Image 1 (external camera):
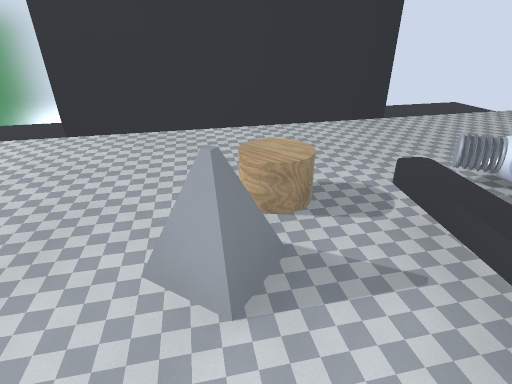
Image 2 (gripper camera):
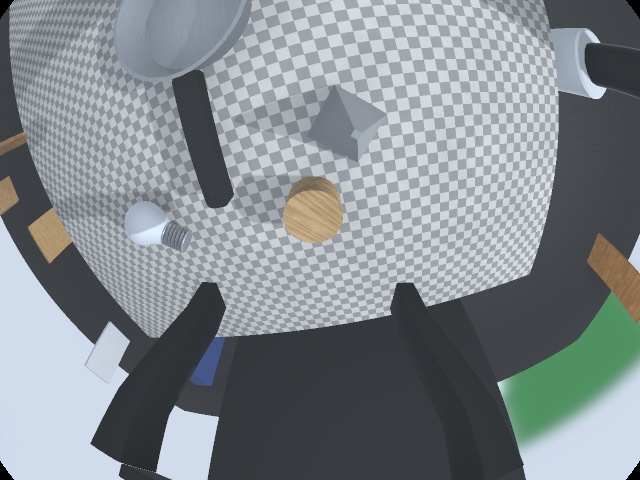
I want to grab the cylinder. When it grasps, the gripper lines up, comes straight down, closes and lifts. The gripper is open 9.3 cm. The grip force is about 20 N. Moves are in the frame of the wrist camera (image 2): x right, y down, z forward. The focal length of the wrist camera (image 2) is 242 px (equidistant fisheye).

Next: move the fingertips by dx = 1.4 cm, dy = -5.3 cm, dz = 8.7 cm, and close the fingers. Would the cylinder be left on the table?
No

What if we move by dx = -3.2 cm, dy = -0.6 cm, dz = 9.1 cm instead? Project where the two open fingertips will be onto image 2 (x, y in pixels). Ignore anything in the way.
(227, 266) and (327, 267)

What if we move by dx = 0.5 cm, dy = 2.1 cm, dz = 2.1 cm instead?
(244, 319) and (389, 319)

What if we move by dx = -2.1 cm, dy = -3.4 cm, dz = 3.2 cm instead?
(211, 235) and (347, 233)

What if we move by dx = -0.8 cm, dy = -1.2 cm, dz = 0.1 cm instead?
(208, 274) and (378, 275)
